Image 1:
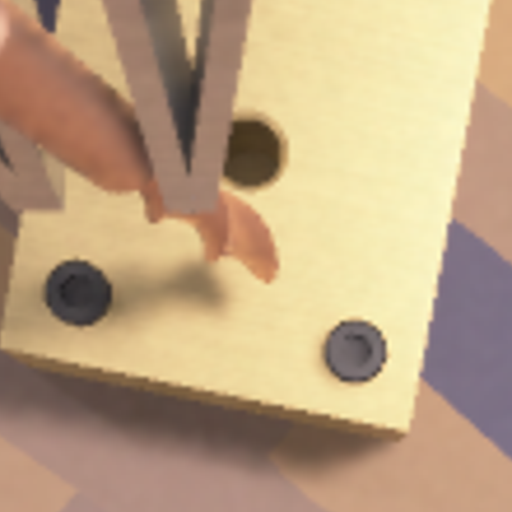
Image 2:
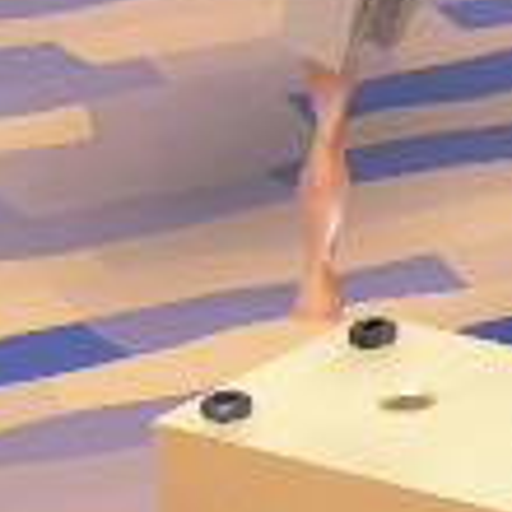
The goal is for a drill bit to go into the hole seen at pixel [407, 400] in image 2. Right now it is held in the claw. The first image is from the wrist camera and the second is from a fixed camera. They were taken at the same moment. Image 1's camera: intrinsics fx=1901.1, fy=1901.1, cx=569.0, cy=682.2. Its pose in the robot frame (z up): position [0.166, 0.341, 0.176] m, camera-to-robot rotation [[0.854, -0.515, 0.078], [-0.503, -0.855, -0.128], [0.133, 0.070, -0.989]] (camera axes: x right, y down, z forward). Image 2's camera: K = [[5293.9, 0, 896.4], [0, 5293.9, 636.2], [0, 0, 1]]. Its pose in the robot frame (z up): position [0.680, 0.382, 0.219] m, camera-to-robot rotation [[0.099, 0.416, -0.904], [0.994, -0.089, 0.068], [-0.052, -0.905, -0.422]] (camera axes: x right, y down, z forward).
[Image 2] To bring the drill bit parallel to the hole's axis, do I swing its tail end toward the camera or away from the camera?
toward
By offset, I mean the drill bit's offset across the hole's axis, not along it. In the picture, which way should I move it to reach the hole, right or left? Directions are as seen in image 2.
right
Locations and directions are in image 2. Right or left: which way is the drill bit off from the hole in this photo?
It's off to the left.
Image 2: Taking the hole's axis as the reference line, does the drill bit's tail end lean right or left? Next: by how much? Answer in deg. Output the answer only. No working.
right, 9°
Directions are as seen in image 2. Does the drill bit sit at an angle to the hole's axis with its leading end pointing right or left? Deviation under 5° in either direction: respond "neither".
left
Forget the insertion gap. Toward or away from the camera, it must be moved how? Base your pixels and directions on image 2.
Toward the camera
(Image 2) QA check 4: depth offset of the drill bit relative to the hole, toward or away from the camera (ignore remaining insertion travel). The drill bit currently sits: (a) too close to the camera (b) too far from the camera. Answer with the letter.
b
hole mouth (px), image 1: [248, 150]
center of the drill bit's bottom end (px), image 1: [255, 254]
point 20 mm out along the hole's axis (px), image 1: [238, 93]
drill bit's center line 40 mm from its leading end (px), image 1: [70, 112]
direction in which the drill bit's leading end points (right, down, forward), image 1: [0.10, -0.02, 0.99]
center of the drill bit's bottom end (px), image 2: [315, 320]
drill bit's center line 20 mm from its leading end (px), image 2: [328, 125]
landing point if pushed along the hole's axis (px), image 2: [323, 391]
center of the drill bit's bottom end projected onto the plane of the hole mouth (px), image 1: [258, 268]
